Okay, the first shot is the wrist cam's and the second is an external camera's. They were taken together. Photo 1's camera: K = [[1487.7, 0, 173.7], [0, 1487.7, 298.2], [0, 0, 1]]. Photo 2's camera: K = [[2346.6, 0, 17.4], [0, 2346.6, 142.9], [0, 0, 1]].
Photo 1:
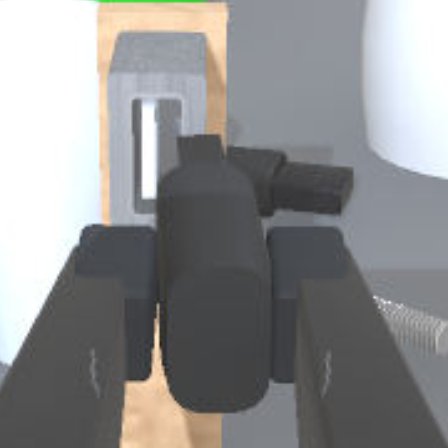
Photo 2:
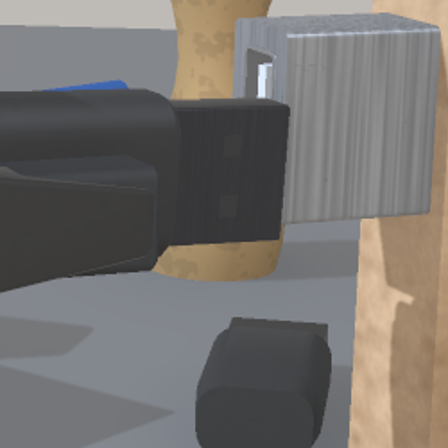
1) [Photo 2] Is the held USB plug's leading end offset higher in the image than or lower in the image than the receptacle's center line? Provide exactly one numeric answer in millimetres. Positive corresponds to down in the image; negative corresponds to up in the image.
4.3

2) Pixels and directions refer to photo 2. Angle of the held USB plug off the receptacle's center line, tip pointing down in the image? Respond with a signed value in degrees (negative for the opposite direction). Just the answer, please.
1

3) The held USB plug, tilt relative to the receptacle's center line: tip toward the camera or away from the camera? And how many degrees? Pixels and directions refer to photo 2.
4° away

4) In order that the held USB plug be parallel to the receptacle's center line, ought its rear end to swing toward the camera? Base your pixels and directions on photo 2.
no

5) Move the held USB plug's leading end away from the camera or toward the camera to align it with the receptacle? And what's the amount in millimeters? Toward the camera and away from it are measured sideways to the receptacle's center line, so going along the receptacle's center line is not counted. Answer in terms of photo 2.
3.3 mm away

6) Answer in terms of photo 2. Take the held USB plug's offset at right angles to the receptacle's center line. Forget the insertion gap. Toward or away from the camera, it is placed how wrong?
Too much toward the camera
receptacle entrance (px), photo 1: (157,156)
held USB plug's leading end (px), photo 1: (198,191)
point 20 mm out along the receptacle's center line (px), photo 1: (148,234)
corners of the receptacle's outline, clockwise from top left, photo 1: (131,97), (181,97), (181,214), (133,213)
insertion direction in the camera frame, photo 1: [0.03, -0.43, 0.90]
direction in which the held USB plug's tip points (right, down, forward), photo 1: [-0.03, -0.40, 0.92]
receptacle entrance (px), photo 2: (257,120)
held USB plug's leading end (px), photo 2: (273,168)
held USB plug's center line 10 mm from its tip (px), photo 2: (173,172)
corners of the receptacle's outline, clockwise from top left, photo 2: (247,47), (273,56), (267,194), (241,182)
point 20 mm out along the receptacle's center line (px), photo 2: (50,132)
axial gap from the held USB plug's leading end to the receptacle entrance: 0.5 mm
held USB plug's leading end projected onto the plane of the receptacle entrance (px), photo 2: (277,168)
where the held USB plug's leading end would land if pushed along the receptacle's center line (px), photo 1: (198,189)

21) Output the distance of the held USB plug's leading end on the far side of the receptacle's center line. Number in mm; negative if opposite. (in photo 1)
3.2

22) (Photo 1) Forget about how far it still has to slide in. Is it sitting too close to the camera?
No

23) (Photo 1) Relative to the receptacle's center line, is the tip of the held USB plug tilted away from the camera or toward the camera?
away

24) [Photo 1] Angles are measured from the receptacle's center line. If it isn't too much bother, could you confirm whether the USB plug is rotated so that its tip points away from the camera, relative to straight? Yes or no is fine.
Yes
